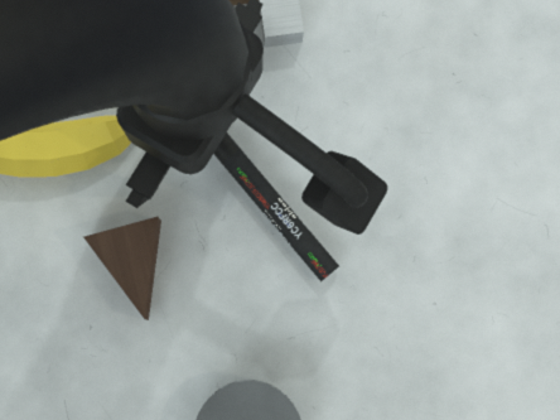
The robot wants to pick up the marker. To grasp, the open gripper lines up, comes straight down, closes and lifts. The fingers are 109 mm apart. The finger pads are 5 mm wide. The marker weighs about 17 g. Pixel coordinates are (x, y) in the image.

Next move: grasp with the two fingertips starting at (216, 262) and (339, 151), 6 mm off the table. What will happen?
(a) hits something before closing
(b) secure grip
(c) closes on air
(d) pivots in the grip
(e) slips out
b
